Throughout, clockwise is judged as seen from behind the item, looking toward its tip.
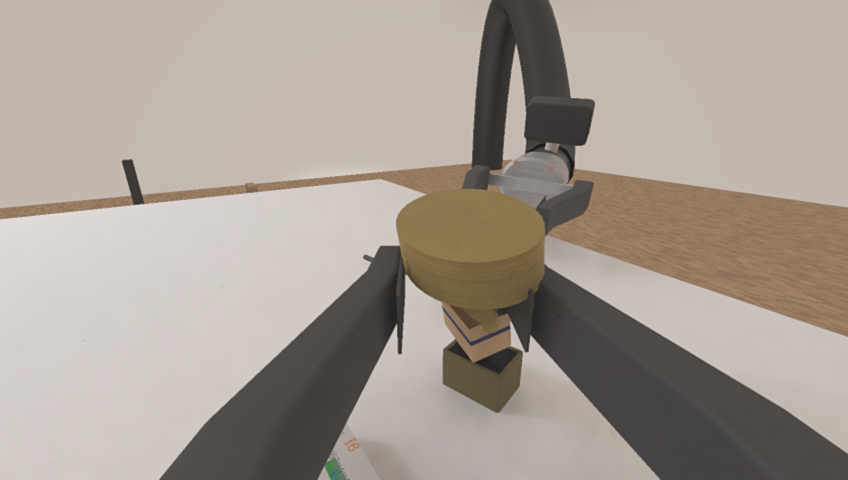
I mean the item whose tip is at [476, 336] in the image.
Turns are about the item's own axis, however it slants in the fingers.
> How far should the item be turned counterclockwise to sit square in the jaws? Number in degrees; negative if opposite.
-22
